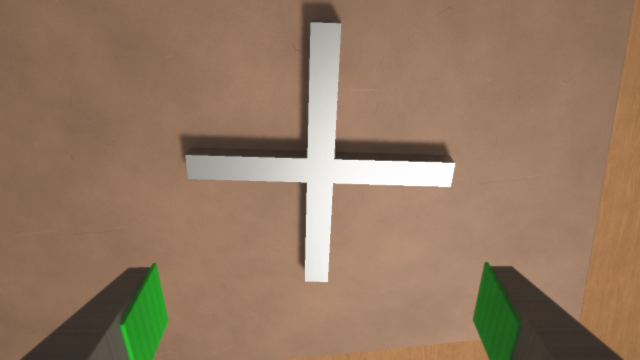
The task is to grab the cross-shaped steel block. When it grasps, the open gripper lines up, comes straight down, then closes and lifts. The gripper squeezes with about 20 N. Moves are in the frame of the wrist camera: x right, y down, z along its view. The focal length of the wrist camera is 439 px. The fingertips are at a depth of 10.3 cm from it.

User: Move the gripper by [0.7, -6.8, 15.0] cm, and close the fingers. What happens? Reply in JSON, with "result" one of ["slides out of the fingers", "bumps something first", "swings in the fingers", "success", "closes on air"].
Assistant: {"result": "success"}
